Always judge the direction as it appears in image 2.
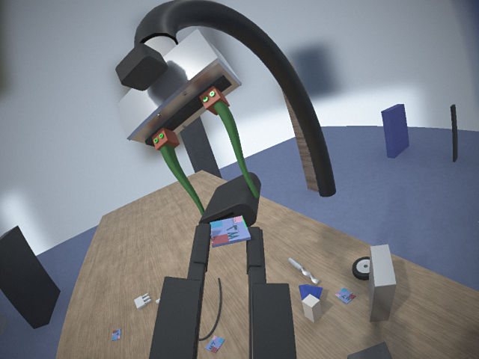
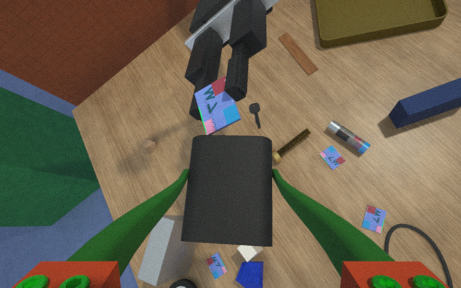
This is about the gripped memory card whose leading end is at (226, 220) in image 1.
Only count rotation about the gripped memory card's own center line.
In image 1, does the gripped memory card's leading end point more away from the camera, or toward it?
Away
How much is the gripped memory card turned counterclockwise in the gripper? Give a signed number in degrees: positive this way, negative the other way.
-14
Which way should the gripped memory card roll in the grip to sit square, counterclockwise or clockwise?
Counterclockwise
